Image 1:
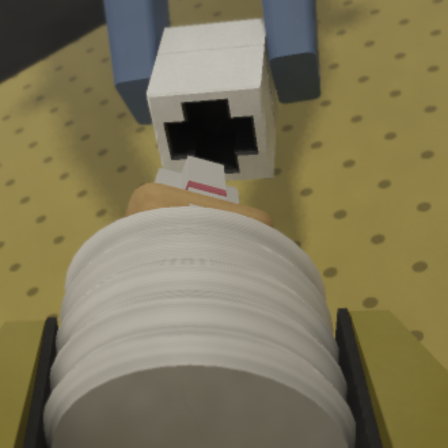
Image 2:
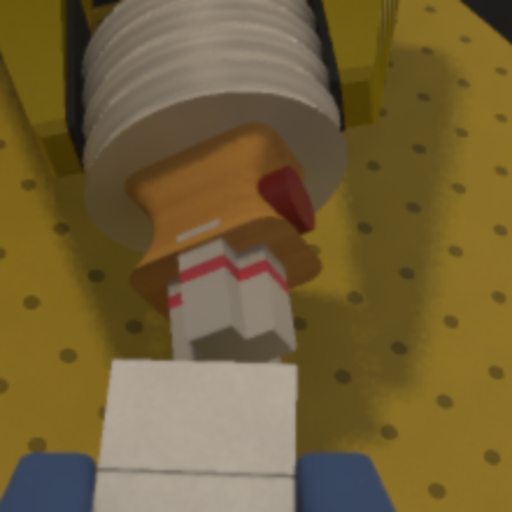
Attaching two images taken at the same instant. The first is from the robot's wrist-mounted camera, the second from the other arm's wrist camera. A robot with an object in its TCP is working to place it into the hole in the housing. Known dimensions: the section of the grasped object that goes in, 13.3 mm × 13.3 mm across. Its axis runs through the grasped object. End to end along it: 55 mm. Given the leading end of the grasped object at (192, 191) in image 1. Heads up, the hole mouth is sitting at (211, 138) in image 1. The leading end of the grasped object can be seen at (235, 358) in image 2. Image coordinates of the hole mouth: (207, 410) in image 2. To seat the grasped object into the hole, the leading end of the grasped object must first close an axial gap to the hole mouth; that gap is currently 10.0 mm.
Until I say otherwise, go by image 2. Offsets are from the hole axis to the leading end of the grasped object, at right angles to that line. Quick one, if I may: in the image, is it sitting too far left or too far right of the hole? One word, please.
right
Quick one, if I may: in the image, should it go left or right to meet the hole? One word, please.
left
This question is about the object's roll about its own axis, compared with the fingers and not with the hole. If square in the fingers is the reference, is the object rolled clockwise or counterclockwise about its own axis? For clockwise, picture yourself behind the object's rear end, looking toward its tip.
clockwise
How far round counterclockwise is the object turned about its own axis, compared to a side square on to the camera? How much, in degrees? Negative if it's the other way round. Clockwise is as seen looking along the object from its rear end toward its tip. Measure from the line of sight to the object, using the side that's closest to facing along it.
-24
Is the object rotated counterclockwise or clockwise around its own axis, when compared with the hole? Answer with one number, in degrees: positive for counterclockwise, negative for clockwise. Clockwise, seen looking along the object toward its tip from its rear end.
-27
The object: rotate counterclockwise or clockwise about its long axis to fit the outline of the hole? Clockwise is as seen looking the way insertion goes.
counterclockwise
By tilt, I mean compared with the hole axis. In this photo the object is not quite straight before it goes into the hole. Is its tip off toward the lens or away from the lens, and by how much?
Away from the lens, 4°
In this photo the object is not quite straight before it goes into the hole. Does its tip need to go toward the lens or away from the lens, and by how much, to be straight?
Toward the lens, 4°
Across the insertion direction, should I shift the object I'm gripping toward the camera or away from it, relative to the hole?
I should shift it toward the camera.
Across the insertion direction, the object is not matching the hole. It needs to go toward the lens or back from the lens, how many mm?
Toward the lens, 3.3 mm.
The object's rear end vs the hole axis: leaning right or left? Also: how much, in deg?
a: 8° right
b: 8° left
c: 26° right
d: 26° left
b
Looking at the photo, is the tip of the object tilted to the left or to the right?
To the right.
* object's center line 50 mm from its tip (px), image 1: (200, 425)
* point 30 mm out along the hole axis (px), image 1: (191, 258)
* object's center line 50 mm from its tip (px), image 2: (201, 70)
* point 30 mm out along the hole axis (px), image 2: (221, 215)
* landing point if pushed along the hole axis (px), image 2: (231, 429)
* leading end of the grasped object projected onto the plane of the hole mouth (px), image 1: (199, 156)
